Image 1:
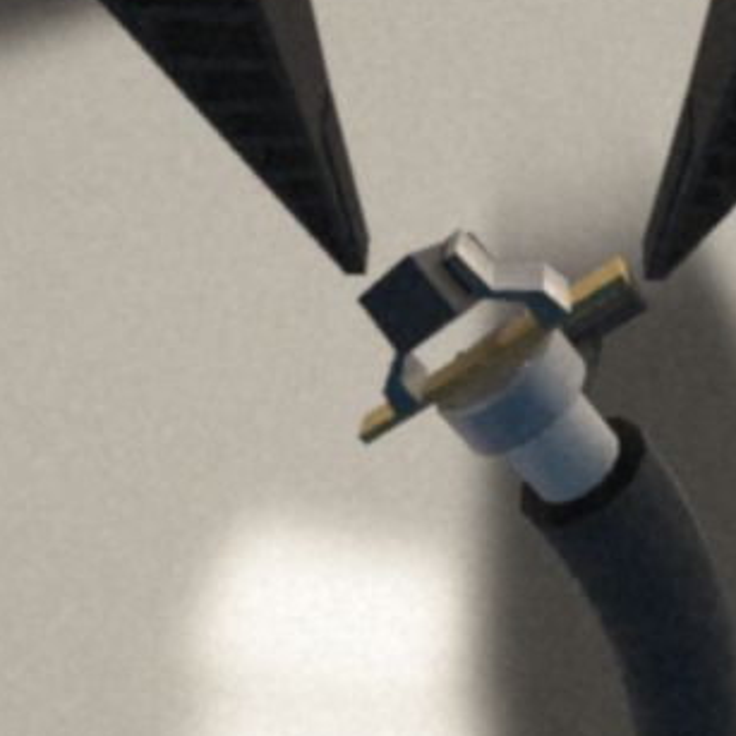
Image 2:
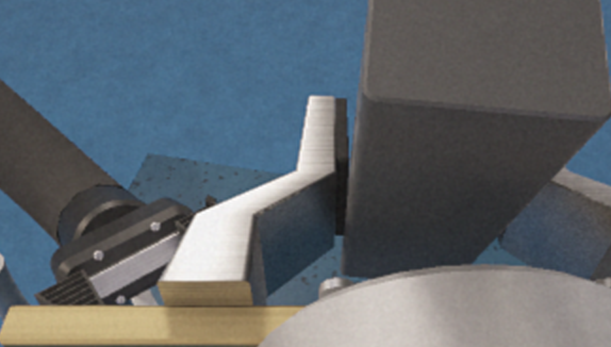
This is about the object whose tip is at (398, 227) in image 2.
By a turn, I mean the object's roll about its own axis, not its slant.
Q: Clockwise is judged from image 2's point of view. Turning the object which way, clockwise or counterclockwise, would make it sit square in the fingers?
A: counterclockwise

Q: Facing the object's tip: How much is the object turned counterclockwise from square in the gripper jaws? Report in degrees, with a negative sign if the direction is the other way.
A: 6

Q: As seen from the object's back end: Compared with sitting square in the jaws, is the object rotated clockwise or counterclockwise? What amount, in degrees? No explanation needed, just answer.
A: clockwise, 6°

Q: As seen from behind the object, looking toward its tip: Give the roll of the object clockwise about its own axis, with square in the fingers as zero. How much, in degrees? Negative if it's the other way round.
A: 6
